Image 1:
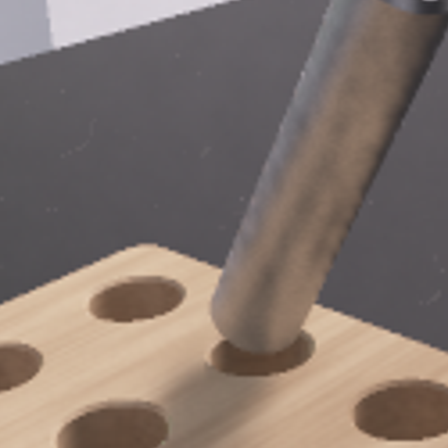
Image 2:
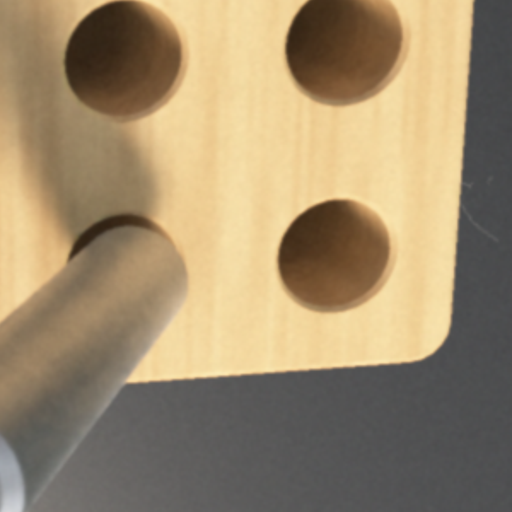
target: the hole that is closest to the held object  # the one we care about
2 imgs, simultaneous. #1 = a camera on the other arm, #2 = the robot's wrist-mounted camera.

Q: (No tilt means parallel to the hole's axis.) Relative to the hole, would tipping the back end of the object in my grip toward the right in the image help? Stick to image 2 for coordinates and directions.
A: Yes
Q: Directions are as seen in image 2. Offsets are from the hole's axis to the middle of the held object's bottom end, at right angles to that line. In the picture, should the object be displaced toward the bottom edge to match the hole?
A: Yes
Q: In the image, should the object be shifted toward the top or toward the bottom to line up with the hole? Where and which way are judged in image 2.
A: Toward the bottom
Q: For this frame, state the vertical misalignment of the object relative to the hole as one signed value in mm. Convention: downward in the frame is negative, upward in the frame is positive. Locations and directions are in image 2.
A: +0.7 mm
